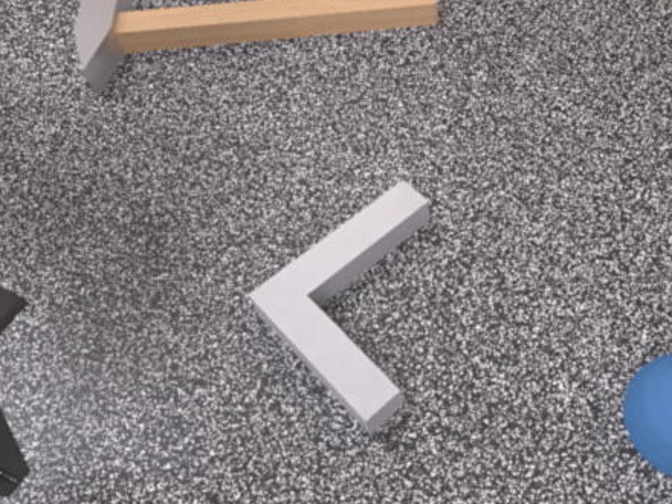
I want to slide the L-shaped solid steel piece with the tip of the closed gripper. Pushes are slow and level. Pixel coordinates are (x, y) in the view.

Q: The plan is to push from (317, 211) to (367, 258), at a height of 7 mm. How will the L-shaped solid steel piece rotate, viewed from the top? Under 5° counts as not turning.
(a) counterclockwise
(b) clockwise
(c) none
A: b
